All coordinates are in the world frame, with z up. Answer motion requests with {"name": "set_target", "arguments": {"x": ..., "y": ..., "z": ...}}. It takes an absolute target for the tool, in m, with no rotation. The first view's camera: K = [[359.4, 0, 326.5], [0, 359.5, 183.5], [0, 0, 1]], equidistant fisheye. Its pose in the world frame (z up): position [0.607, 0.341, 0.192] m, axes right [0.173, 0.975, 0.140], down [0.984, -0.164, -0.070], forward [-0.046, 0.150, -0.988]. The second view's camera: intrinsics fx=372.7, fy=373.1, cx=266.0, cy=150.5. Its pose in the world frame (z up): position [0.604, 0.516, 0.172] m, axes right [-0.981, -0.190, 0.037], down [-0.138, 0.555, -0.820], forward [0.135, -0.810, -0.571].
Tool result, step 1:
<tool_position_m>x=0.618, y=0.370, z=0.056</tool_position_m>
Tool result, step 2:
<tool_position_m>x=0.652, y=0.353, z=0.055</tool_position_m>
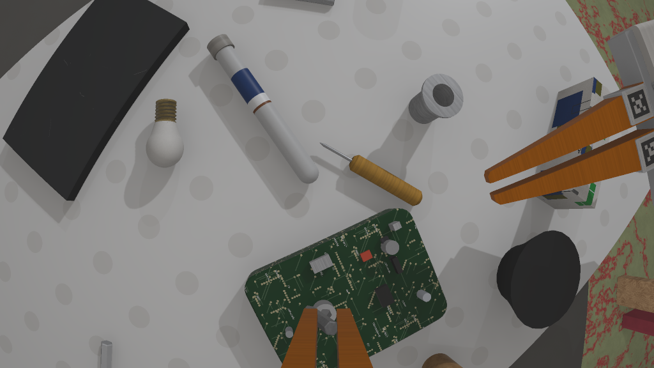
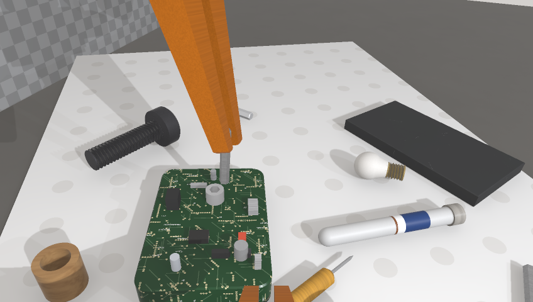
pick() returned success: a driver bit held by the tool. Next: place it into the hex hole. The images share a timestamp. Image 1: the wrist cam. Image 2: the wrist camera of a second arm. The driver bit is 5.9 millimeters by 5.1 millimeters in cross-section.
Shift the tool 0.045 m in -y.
{"name": "set_target", "arguments": {"x": 0.652, "y": 0.308, "z": 0.055}}
